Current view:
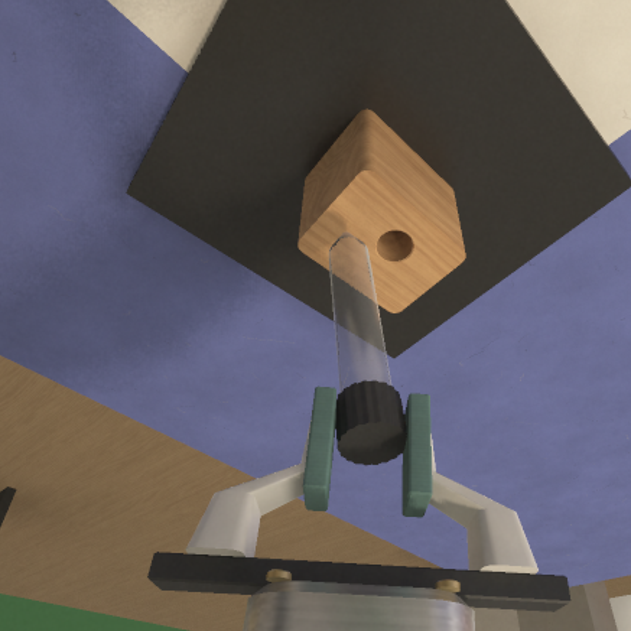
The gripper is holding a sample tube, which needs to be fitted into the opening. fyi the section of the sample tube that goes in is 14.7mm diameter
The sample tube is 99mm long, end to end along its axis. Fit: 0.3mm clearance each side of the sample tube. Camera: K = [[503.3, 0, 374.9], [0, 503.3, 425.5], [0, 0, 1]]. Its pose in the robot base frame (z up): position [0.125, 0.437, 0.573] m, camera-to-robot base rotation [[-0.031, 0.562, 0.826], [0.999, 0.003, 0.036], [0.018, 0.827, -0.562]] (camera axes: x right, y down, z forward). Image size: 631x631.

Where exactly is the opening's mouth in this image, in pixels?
[394, 247]
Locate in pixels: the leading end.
[346, 236]
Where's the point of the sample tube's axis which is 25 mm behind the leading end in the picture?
[351, 274]
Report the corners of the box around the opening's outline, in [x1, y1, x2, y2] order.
[376, 231, 412, 262]
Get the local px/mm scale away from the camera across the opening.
2.0
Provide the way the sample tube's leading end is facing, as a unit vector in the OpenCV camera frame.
[-0.11, -0.77, 0.63]
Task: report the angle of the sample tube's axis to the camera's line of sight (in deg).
30
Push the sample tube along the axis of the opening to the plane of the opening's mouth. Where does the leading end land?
[346, 215]
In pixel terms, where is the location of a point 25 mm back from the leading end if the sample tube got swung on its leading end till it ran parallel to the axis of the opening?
[345, 280]
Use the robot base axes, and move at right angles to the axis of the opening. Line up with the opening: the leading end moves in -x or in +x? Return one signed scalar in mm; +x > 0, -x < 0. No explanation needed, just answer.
14.1
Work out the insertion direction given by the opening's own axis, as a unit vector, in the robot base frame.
[0.00, 0.00, -1.00]
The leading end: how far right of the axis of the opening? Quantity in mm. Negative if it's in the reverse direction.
-19.2
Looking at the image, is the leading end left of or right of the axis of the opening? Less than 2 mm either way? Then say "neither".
Left
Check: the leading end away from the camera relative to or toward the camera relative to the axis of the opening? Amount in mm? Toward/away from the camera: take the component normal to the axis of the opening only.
15.0 mm toward
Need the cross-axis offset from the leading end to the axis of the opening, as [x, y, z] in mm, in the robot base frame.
[14.1, 19.8, 0.0]
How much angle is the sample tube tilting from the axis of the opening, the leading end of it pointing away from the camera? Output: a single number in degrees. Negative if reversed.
5
